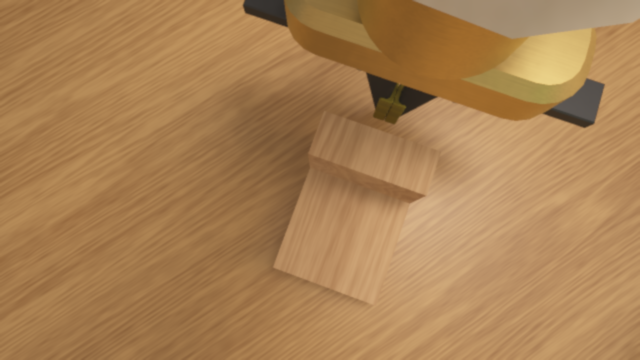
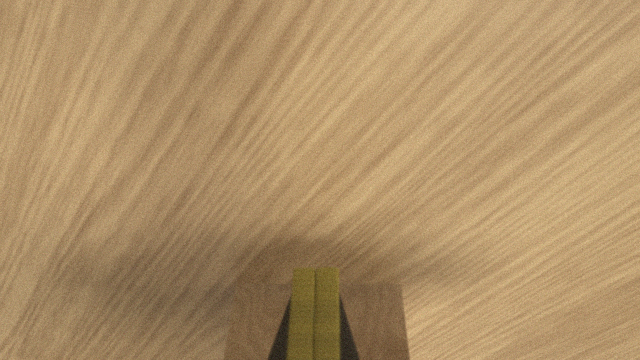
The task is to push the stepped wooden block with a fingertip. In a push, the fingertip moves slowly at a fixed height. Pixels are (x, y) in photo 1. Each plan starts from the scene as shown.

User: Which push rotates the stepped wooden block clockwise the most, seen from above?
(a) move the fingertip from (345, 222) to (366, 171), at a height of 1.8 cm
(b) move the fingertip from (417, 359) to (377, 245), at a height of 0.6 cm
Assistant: (b)

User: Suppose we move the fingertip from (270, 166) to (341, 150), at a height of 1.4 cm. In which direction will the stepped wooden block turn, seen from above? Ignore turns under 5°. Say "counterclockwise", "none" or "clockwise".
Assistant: clockwise

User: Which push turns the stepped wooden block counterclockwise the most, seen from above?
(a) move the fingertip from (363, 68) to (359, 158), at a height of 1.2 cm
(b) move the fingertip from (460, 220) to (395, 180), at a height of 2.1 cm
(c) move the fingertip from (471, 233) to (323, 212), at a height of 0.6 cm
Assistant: (b)

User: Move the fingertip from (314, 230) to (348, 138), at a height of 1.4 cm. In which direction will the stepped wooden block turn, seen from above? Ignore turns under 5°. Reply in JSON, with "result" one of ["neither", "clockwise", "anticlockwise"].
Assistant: {"result": "clockwise"}

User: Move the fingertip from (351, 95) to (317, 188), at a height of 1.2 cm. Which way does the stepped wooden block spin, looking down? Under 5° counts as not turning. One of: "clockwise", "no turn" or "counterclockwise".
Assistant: counterclockwise

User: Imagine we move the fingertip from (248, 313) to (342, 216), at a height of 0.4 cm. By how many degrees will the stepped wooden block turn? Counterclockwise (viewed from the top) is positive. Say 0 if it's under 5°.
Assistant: 0

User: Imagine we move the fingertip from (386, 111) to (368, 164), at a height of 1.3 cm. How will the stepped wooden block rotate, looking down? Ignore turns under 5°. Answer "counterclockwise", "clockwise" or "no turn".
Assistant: no turn

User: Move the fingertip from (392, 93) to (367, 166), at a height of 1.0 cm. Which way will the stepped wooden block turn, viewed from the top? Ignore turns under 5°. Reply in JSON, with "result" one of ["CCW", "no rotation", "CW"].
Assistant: {"result": "no rotation"}

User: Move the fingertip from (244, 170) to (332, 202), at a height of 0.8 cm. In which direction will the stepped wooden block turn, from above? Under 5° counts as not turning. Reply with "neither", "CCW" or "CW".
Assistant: CCW

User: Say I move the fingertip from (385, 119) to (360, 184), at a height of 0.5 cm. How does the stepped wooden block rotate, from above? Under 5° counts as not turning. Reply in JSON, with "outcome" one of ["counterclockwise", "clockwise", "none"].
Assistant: {"outcome": "none"}
